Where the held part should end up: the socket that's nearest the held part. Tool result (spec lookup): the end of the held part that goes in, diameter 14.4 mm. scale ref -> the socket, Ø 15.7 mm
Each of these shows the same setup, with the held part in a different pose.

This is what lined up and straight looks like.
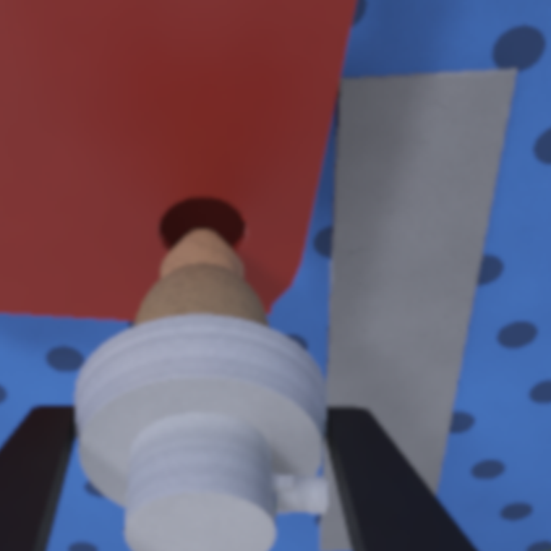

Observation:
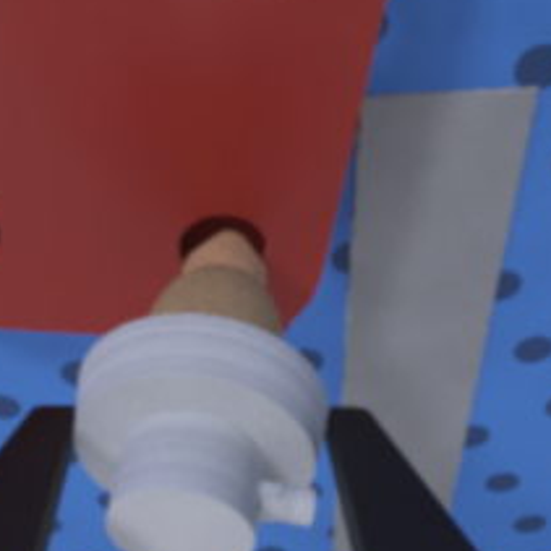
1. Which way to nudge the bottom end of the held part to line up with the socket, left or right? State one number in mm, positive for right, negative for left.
-1.5
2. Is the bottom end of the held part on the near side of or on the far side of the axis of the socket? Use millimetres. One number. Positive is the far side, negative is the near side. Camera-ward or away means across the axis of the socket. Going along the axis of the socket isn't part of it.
-1.6
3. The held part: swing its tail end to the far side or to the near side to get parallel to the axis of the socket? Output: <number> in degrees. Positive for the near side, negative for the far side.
0
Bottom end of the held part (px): [230, 245]
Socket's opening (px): [222, 250]
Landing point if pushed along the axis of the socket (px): [230, 243]
